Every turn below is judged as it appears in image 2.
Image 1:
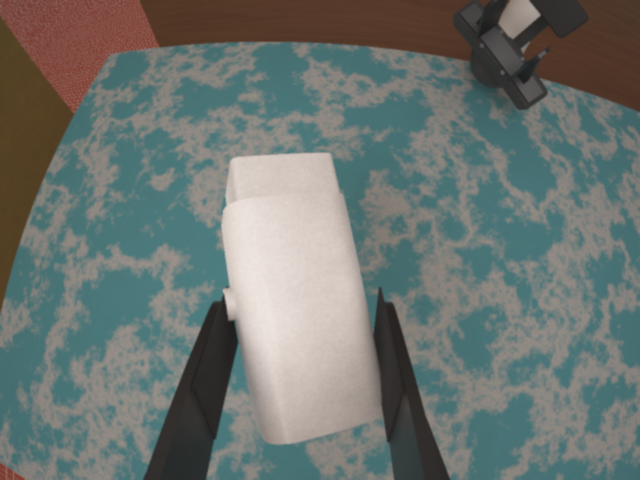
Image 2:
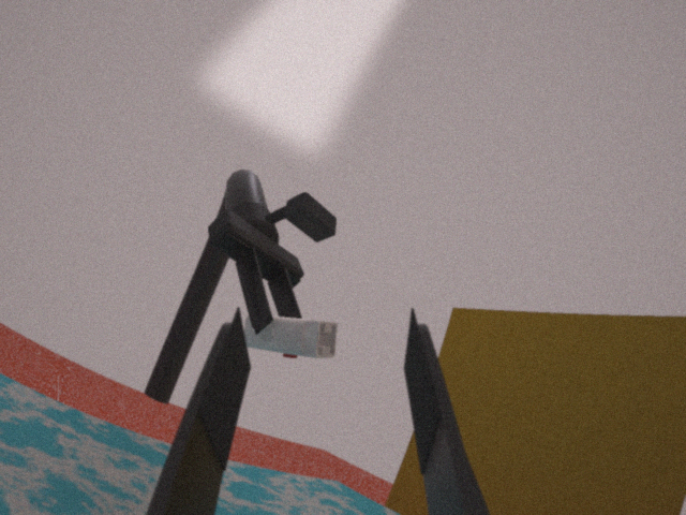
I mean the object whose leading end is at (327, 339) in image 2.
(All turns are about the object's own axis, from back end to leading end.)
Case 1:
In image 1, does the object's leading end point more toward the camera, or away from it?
Away

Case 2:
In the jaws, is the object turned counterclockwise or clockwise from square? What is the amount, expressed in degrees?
Counterclockwise, 17°

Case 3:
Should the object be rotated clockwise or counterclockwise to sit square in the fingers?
Clockwise
